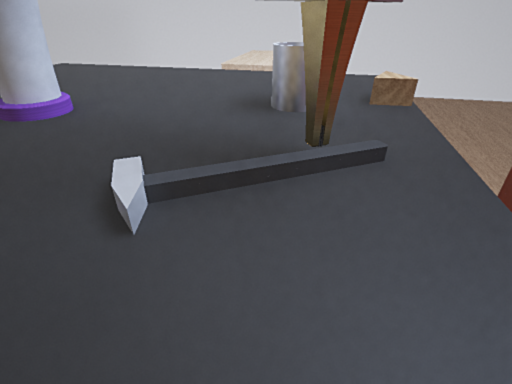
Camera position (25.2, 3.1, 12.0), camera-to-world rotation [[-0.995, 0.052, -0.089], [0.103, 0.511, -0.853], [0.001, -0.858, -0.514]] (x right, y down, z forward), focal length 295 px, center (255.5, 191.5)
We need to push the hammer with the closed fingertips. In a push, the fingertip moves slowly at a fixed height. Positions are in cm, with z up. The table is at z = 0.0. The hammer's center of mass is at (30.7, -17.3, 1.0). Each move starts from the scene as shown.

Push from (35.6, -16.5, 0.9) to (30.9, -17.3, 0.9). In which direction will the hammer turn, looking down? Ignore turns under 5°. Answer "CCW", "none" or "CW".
none

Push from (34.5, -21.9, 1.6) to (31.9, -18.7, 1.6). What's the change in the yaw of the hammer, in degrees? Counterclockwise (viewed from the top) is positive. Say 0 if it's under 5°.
0

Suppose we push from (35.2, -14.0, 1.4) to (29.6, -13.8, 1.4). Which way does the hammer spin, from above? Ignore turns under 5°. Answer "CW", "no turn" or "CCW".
CCW

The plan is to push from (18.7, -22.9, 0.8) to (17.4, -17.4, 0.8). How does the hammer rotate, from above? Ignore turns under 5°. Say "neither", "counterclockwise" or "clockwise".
clockwise

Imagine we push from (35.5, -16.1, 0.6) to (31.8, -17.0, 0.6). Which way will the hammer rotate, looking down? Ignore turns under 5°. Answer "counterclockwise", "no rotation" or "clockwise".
no rotation

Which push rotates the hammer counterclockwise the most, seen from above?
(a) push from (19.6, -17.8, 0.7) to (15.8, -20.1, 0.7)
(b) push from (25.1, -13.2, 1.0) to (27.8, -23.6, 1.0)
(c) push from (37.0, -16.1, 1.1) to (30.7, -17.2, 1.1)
(b)
